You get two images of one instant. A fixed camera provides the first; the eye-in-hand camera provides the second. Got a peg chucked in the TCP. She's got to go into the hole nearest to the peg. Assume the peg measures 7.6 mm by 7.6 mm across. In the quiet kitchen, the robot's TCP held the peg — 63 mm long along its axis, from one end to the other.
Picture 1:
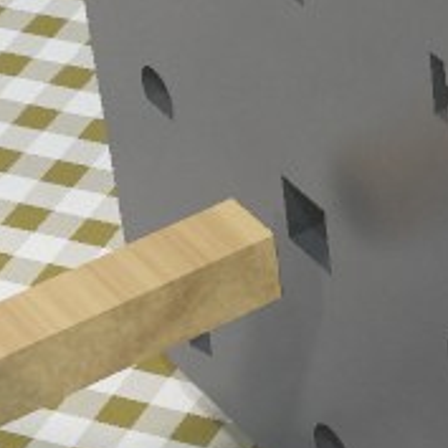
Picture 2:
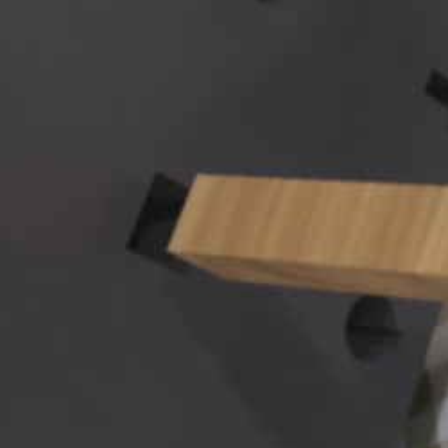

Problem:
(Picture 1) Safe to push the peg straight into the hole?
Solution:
Yes. It's lined up and straight, so guide it straight in.

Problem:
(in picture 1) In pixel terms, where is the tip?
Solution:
(259, 246)

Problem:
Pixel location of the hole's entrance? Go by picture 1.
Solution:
(306, 225)

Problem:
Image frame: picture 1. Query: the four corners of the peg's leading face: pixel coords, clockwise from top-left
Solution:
(235, 196), (276, 233), (284, 295), (243, 258)

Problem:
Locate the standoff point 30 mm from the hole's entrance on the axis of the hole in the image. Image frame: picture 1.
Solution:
(36, 347)

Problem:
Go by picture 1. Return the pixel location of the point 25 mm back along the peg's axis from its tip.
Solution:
(32, 349)

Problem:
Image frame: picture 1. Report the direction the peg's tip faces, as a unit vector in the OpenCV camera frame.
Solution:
[0.81, -0.41, 0.43]

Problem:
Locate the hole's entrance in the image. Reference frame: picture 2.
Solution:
(171, 224)

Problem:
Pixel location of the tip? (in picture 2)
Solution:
(209, 227)

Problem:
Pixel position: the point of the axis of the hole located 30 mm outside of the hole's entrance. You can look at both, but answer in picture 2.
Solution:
(402, 242)

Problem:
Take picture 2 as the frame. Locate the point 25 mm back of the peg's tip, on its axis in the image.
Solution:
(405, 242)

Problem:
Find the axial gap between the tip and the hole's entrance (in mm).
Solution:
5.4 mm

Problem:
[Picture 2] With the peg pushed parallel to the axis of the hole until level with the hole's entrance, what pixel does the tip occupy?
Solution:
(171, 224)

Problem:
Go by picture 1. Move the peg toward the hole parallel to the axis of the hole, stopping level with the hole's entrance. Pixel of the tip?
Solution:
(306, 225)
